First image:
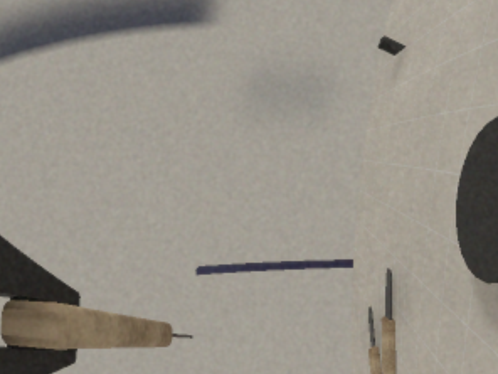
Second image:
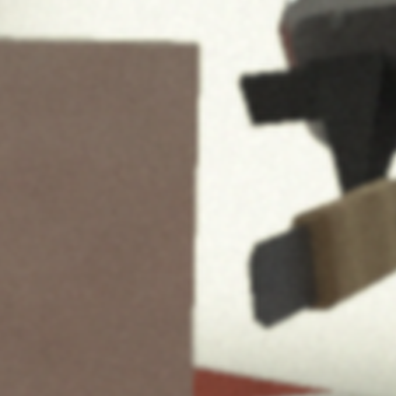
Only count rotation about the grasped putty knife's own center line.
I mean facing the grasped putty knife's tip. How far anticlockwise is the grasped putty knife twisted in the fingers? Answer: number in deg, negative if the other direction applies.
0
